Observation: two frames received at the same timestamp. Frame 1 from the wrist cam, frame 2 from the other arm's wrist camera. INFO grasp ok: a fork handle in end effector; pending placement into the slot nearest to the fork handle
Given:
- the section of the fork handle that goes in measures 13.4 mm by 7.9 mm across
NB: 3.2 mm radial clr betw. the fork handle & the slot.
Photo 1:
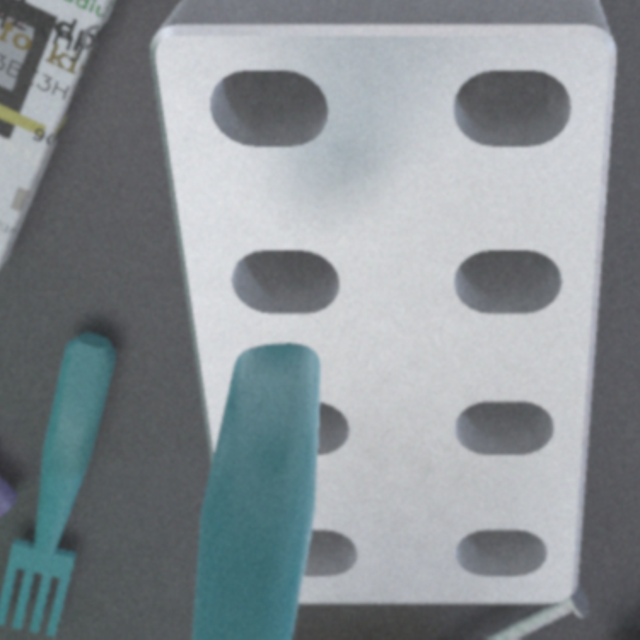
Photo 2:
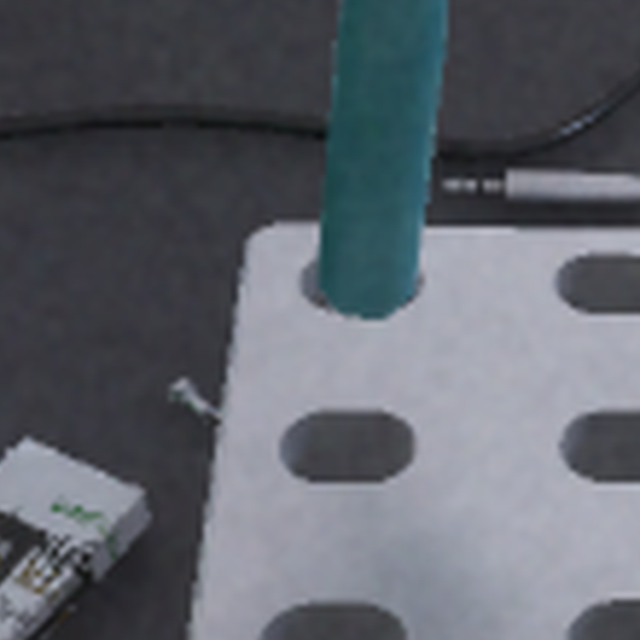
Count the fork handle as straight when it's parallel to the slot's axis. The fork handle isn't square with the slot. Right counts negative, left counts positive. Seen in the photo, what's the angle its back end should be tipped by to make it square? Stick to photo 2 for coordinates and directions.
8°
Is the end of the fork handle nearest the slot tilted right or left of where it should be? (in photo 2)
left
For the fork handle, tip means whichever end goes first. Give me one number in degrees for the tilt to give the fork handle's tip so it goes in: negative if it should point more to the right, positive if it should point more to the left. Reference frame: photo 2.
-8°
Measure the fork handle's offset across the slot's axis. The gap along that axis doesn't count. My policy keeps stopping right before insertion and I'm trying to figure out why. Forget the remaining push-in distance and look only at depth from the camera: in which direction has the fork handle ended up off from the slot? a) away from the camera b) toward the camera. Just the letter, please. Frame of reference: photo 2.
a
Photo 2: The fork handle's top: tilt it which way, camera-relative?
Toward the camera.
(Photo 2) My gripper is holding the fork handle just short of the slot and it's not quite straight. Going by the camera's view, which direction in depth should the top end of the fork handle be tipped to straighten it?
Toward the camera
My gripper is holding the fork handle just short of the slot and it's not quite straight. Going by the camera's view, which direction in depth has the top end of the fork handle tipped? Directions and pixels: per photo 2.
Away from the camera
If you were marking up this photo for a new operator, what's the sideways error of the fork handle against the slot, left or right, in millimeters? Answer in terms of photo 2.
Right, 3.4 mm
